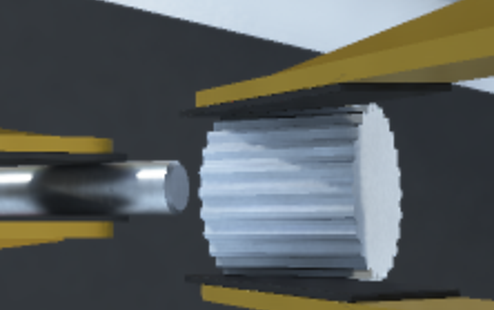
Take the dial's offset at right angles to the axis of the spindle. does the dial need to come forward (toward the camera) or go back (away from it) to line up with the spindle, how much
forward, 4.0 mm

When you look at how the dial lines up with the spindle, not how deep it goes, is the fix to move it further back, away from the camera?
No

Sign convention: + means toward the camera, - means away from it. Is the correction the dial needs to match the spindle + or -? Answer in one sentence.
The correction is +.

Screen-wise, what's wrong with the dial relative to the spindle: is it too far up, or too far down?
It's too far down on the screen.

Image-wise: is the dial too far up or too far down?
Too far down
